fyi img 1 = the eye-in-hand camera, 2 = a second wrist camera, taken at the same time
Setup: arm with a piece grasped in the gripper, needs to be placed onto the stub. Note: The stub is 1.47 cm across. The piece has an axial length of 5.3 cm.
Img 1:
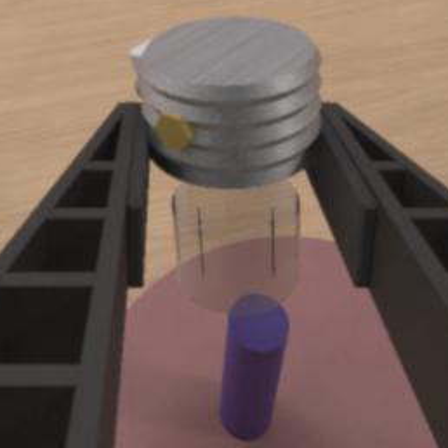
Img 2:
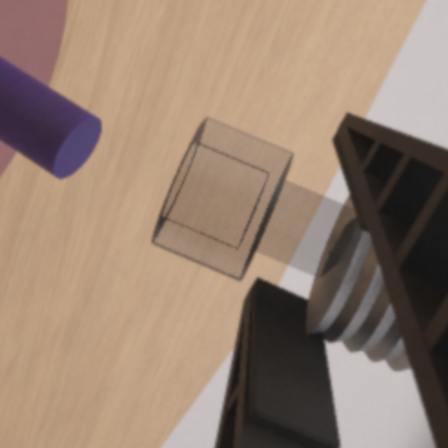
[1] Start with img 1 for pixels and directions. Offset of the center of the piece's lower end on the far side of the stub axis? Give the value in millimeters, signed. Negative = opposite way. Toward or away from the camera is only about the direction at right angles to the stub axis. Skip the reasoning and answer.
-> -3
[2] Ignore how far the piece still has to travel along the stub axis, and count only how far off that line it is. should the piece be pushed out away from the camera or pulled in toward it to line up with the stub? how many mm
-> pushed out away from the camera, 3 mm
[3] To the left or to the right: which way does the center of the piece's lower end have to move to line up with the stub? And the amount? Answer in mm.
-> 6 mm right
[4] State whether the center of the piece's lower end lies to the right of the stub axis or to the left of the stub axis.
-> Left
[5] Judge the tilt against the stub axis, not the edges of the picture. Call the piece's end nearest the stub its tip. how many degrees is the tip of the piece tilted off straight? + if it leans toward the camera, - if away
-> +12°
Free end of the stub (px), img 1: (258, 321)
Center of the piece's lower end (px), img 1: (237, 269)
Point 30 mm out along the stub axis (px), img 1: (270, 242)
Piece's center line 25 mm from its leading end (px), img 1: (233, 172)
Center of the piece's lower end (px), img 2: (179, 179)
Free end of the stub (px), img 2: (78, 148)
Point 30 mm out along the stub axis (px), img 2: (200, 226)
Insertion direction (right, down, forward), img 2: [-0.84, -0.49, 0.22]
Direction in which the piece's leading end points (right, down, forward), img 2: [-0.92, -0.39, 0.01]
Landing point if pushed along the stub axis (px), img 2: (87, 121)
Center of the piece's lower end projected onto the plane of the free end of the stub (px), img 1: (232, 326)
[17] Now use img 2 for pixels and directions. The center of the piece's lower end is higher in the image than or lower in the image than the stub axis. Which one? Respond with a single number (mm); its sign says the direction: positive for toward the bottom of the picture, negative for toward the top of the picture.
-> -5
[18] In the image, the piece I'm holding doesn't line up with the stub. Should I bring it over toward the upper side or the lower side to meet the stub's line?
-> lower
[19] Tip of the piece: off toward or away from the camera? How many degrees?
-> Toward, 11°
